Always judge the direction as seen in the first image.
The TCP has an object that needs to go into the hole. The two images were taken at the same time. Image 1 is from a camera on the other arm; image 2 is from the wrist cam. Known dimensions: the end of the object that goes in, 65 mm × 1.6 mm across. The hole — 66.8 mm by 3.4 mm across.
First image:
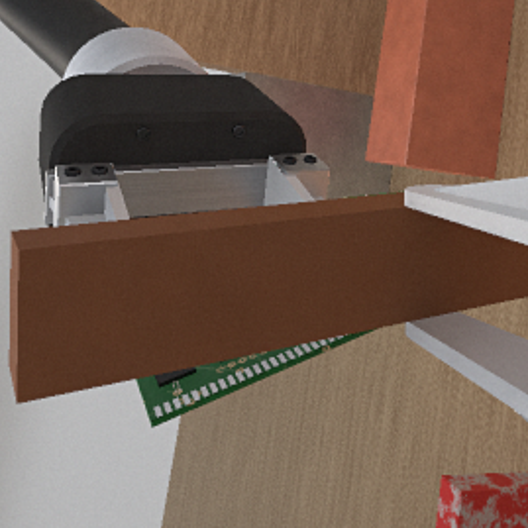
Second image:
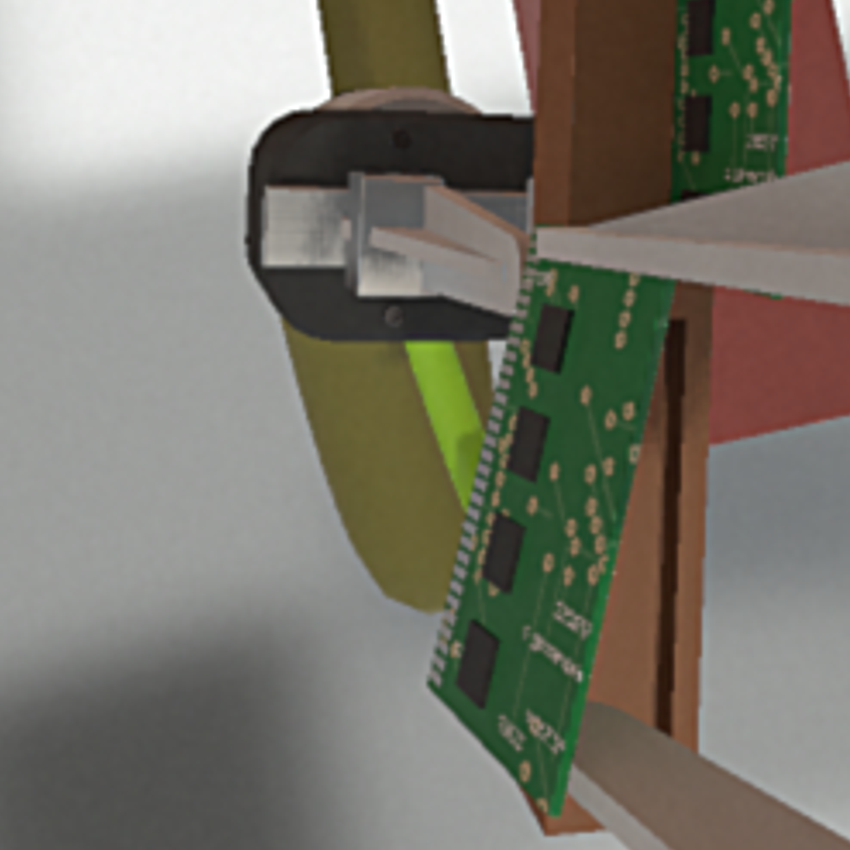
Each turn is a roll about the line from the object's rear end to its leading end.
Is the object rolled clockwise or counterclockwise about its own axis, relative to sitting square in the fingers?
Counterclockwise
